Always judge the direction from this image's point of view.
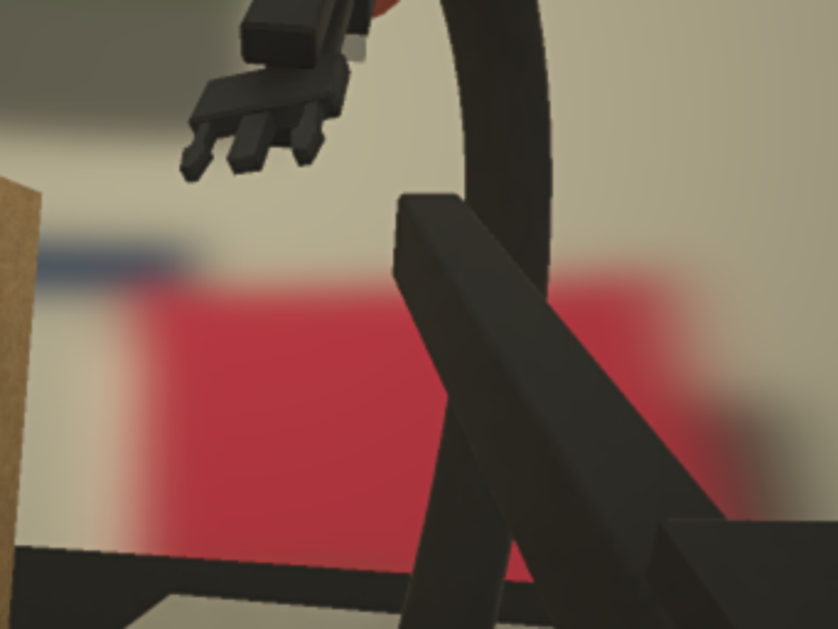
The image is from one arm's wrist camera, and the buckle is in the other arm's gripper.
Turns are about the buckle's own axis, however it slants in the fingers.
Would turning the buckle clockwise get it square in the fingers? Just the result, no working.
yes
